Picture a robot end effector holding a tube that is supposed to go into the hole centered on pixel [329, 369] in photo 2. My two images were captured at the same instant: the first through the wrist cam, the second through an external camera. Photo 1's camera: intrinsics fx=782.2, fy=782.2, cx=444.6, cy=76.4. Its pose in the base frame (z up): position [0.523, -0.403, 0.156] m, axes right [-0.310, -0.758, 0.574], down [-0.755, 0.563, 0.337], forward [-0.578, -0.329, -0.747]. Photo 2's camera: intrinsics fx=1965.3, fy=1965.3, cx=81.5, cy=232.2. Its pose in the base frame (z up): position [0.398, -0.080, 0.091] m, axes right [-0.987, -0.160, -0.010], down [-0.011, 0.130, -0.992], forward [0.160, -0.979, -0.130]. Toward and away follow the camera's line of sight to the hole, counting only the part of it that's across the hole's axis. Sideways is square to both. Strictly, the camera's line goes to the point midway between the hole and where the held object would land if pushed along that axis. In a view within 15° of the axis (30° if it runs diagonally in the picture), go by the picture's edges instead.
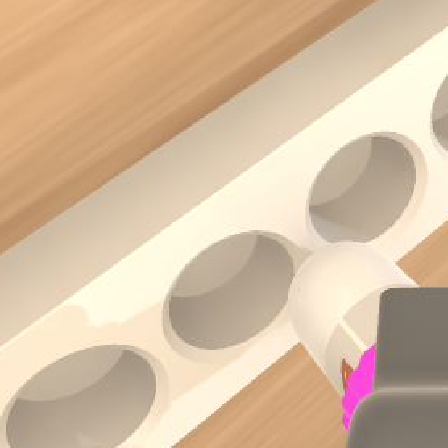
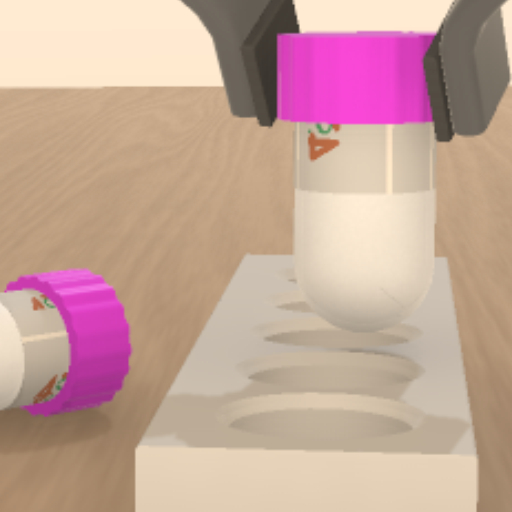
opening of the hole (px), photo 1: (238, 298)
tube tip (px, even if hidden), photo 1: (321, 270)
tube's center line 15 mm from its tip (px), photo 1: (355, 310)
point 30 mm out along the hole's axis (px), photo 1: (302, 391)
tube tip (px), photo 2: (363, 330)
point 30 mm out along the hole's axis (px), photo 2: (330, 186)
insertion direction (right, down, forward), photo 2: [0.01, 0.99, 0.13]
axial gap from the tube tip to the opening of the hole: 4 mm
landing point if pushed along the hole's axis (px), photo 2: (363, 350)
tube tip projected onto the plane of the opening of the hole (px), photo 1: (313, 262)
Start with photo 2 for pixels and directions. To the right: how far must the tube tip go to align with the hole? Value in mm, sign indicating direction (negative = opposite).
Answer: -6
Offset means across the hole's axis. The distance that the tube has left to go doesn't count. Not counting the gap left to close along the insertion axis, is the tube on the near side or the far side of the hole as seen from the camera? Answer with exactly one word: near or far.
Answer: far
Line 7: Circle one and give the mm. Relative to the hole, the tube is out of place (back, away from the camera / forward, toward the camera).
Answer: Back, away from the camera, 16 mm
